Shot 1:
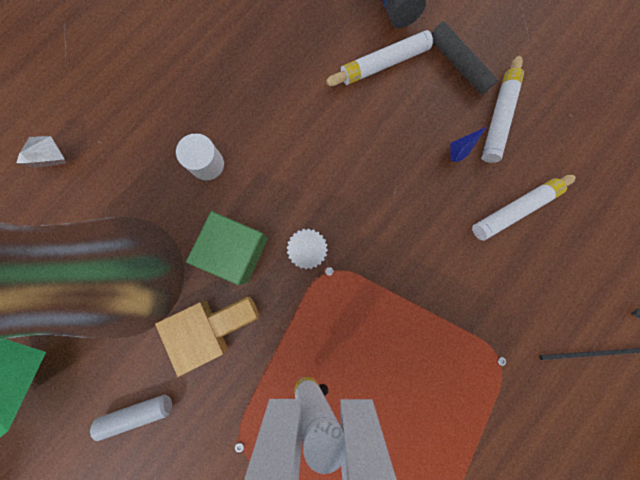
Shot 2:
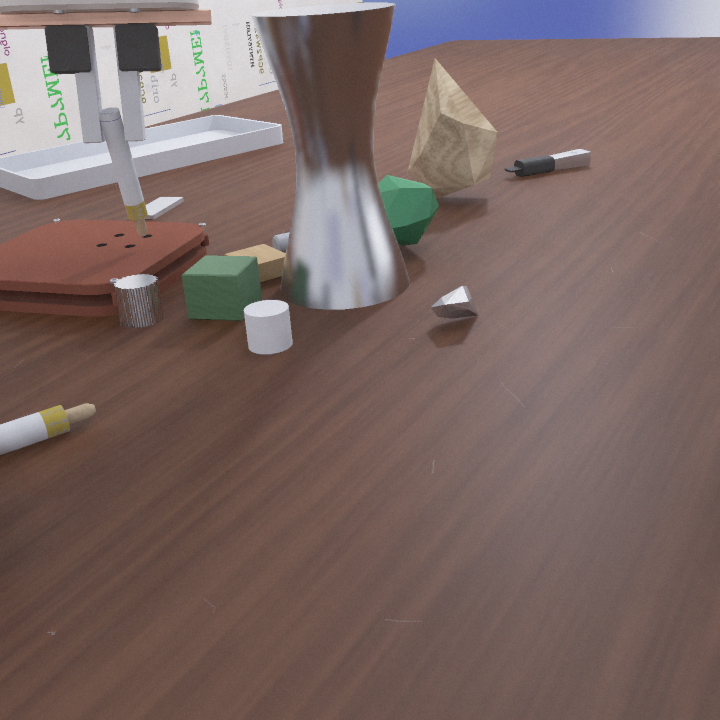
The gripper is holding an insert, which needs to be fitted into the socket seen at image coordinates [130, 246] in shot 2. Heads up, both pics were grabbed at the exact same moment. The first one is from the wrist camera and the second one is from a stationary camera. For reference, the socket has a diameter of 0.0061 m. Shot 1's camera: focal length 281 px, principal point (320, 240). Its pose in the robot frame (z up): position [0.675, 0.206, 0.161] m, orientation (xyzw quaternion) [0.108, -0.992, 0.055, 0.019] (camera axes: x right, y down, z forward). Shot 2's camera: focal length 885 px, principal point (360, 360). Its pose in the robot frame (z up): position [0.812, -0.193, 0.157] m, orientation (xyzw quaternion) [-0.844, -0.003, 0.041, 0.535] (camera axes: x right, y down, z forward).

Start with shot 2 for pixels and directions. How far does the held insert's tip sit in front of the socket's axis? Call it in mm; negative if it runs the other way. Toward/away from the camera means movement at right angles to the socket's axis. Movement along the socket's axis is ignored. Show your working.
Shot 2: leading end at (143, 235), socket at (130, 246)
Shot 1: leading end at (304, 384), socket at (322, 390)
Let g be the gap along the axis, d the offset away from shot 2's camera, and s the offset to the right in shot 2
s ≈ 7.9 mm
In shot 2 it looks 4.8 mm out along the axis: 0.96 g + 0.28 d = 4.8
In shot 1 it looks -3.6 mm out along the axis: 0.38 g + 0.92 d - 0.03 s = -3.6
Solving: g = 6.9 mm, d = -6.5 mm
=> 6.5

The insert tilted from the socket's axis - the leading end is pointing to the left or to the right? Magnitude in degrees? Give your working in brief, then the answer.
Leading end at (143, 235)
50 mm back along its center line: (118, 146)
If it were straight, that would be at (126, 140)
The difference has a component of 9.2 px to the left
At about 2.02 px/mm, that's 9.2 / 2.02 = 4.6 mm
Its rear end leans asin(4.6 / 50) = 5° that way, so its leading end points to the right
=> right, 5 degrees

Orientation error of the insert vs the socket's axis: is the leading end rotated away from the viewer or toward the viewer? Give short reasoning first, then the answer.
If it were straight, the insert would be seen about 74° from end-on
It's seen about 65° from end-on
Its rear end leans 74 - 65 = 9° toward the viewer, so its leading end points away from the viewer
=> away

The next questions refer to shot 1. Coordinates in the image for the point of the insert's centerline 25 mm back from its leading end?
(309, 398)

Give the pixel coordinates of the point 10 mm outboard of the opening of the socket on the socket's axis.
(323, 399)

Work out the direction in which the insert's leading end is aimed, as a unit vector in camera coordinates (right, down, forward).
[-0.12, 0.28, 0.95]

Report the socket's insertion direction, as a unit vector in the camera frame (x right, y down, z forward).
[-0.05, 0.10, 0.99]

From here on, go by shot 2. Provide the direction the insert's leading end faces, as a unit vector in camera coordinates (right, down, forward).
[0.11, 0.81, 0.58]

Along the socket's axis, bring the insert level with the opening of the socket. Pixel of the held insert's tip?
(145, 247)

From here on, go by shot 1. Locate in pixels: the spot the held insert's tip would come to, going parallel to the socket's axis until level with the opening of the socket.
(304, 378)
